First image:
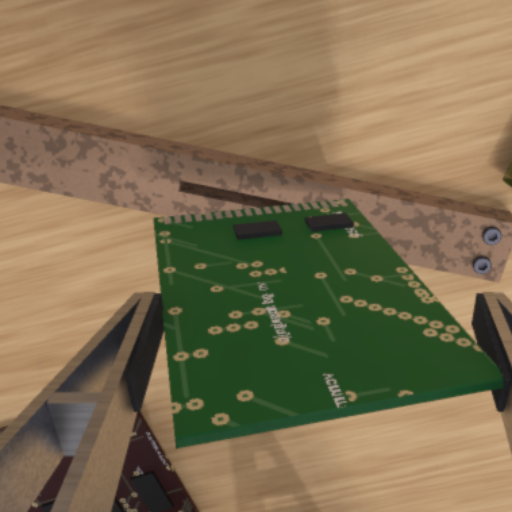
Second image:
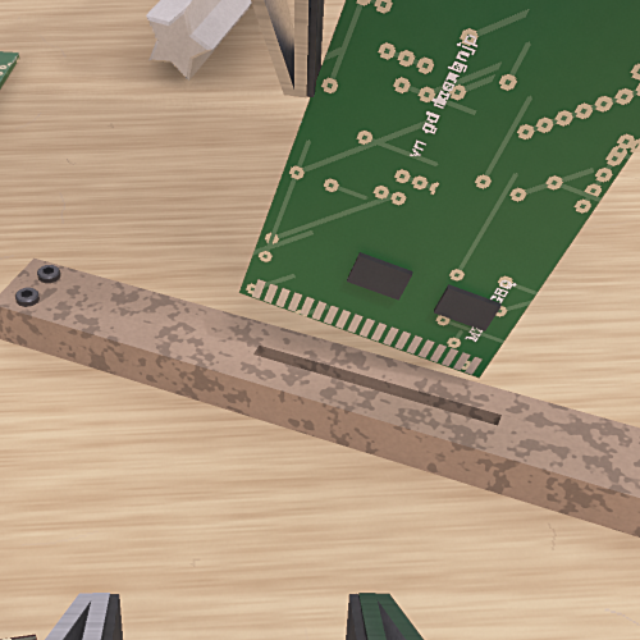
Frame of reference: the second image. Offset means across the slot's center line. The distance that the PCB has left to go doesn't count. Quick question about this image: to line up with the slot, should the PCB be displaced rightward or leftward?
It should be displaced rightward.
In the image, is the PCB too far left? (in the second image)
Yes
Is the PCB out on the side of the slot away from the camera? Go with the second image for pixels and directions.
Yes
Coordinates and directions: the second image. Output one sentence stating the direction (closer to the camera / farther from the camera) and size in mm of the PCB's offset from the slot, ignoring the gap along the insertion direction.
The PCB is 2.0 mm farther from the camera.
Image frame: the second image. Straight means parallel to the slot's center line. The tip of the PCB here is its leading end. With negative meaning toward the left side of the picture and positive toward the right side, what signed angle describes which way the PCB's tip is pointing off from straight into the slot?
-16°
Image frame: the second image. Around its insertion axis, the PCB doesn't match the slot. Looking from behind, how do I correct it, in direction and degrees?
Clockwise by 12°
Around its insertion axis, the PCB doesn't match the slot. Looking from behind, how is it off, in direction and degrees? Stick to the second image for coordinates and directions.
Counter-clockwise by 12°
